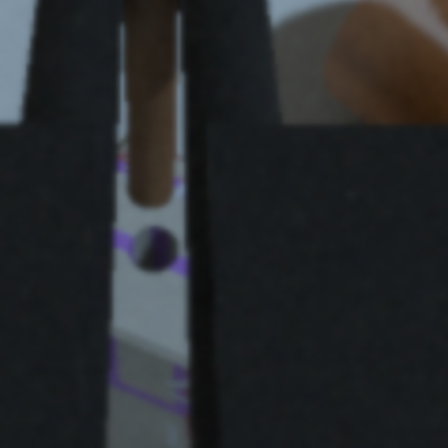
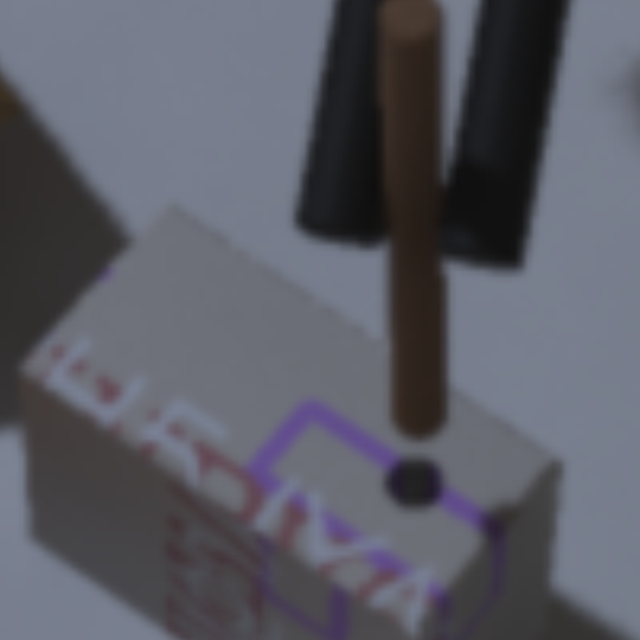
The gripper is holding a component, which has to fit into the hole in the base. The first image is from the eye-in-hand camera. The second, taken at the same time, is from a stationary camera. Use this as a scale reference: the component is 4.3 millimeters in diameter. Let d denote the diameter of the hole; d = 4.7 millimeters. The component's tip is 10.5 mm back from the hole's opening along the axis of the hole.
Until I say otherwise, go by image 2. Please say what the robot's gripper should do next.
Swing the component's back end 2° right, pivoting on its tip. Then slide it straight in.

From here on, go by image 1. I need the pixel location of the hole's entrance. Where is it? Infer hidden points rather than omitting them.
[153, 249]

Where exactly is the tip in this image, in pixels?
[150, 190]

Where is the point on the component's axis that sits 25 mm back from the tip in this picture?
[152, 16]

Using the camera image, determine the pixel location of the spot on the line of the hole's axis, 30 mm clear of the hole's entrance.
[144, 63]

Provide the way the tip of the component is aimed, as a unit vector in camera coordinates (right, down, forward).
[-0.01, 0.70, 0.71]

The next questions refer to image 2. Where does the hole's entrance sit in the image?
[415, 483]

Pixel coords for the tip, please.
[419, 417]

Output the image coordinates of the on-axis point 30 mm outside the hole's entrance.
[426, 287]

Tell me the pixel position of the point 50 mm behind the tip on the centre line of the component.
[413, 74]

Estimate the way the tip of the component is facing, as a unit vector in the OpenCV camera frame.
[-0.03, 0.56, 0.83]

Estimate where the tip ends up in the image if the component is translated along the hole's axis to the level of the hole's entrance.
[415, 483]

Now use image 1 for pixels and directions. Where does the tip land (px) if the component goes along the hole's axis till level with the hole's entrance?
[153, 249]
